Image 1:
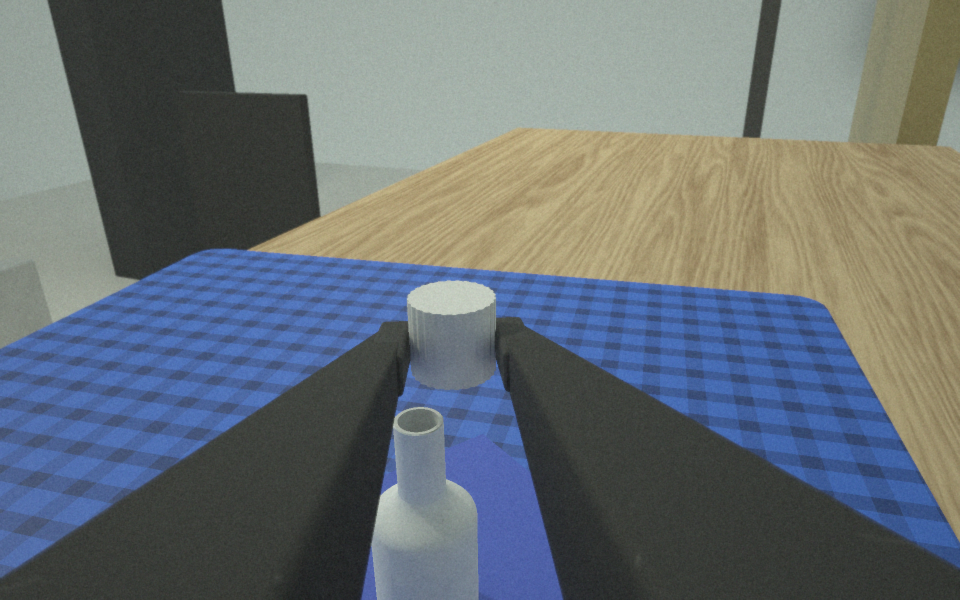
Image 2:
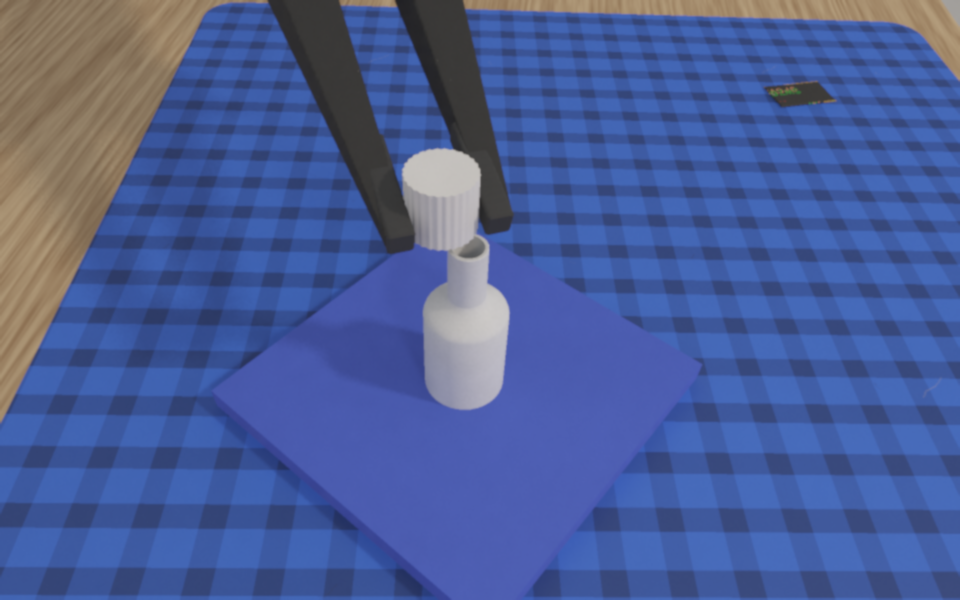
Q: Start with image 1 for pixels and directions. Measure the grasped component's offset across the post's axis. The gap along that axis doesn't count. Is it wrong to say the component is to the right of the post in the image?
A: No

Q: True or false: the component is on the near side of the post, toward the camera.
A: False
